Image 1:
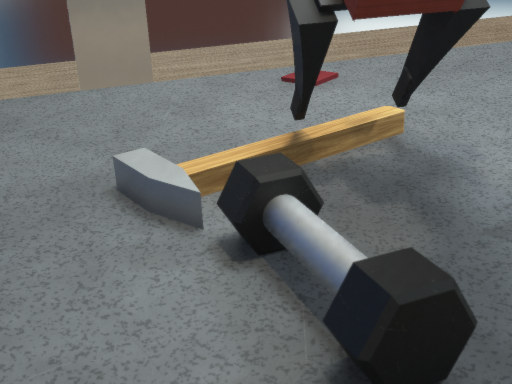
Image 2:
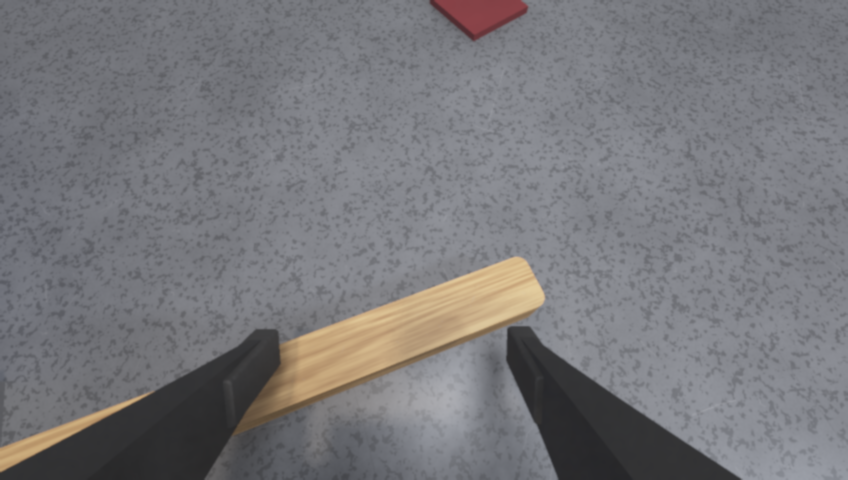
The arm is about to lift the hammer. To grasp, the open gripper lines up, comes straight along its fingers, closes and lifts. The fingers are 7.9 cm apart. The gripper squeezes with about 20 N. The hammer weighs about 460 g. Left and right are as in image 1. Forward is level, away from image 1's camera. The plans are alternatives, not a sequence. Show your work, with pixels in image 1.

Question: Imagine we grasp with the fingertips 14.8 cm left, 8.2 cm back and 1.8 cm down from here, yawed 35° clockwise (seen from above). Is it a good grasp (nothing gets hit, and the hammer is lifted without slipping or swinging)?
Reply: Open fingertips: (103, 168) and (203, 177)
Their height above the table: 1.7 cm
Way in: clear.
The fingers overlap it by 1.4 cm from their tips.
They meet a corner or a slope.
That's too steep for friction to hold.
Answer: No

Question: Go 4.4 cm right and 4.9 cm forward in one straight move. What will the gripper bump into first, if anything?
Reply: Path of the gripper's tip: (349, 107) to (392, 89)
Height above the table: 3.5 cm to 3.5 cm
Nothing is in the way.
Answer: Nothing

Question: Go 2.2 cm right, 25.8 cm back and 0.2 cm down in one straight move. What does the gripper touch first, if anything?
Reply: Path of the gripper's tip: (349, 107) to (472, 271)
Height above the table: 3.5 cm to 3.3 cm
After 20.8 cm, a finger hits the dumbbell at (352, 246).
Answer: The dumbbell

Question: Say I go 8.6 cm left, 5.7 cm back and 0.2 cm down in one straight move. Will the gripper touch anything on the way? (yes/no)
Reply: Path of the gripper's tip: (349, 107) to (240, 137)
Height above the table: 3.5 cm to 3.3 cm
Nothing is in the way.
Answer: no
